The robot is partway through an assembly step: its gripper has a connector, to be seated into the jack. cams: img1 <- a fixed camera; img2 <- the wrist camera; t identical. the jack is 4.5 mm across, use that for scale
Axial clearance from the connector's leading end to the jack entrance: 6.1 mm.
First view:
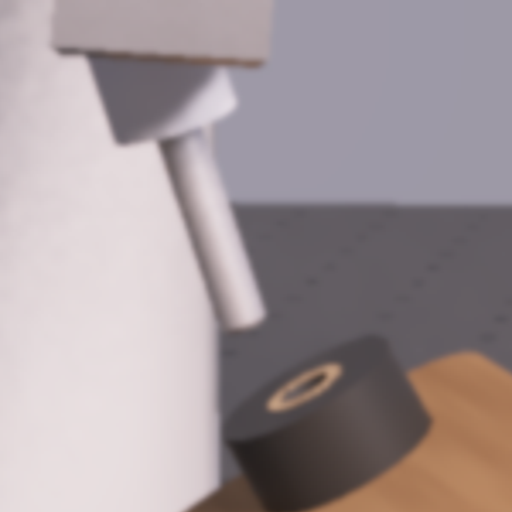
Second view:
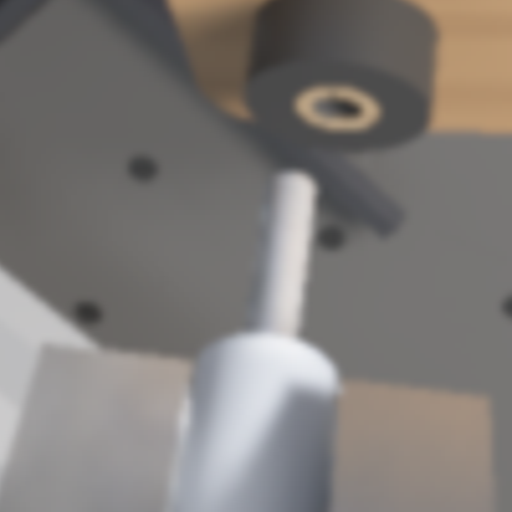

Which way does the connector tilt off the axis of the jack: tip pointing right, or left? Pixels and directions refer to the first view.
Left
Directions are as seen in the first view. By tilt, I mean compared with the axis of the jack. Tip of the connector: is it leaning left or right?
Left.
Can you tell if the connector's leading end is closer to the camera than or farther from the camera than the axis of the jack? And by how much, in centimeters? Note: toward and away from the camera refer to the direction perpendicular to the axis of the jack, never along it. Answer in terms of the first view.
Farther, 0.3 cm
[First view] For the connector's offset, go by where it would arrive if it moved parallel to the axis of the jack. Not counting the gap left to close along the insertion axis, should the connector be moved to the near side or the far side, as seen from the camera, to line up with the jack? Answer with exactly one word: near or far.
near
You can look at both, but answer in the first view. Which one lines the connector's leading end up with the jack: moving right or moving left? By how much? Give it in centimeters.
Right, 0.2 cm
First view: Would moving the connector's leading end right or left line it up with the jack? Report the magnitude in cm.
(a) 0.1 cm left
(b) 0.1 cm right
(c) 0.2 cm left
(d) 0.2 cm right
d
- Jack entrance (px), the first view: (304, 387)
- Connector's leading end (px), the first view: (243, 327)
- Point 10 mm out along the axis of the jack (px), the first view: (245, 283)
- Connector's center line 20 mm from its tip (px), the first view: (167, 100)
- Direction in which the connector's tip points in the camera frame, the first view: [0.31, 0.94, 0.15]
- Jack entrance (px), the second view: (337, 108)
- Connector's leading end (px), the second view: (290, 181)
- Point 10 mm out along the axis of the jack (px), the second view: (325, 219)
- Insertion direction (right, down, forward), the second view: [0.09, -0.85, 0.52]
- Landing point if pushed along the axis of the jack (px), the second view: (298, 115)
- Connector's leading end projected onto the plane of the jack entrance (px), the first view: (279, 390)
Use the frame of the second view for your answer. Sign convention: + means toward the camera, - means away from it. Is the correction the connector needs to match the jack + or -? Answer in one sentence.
The correction is +.
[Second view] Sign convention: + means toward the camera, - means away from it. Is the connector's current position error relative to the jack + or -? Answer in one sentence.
The error is -.
